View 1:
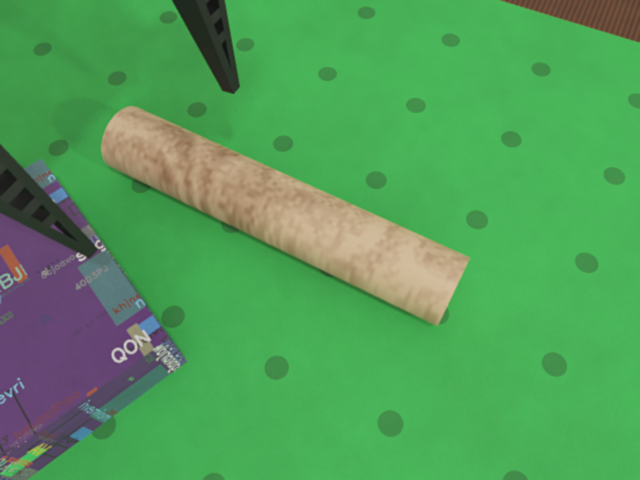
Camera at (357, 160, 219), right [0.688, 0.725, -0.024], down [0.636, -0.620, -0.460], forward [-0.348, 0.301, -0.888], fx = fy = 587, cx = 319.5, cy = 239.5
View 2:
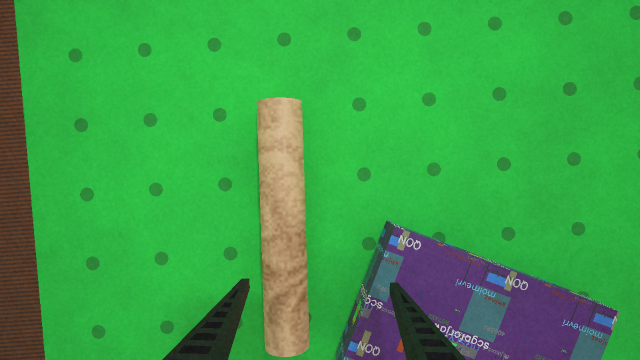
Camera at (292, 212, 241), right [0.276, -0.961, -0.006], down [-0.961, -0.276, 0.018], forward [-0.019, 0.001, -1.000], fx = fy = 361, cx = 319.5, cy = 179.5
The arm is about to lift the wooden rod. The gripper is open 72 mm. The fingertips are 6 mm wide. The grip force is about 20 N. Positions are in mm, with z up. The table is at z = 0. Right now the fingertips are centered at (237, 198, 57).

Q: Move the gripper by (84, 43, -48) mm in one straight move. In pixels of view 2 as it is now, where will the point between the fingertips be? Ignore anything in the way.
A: (292, 119)

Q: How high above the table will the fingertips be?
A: 9 mm

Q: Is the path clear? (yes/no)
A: yes

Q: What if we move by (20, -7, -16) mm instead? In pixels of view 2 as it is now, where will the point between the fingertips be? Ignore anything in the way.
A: (342, 246)

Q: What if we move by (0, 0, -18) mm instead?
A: (319, 275)

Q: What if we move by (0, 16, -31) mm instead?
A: (293, 261)

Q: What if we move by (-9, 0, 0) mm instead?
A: (314, 301)
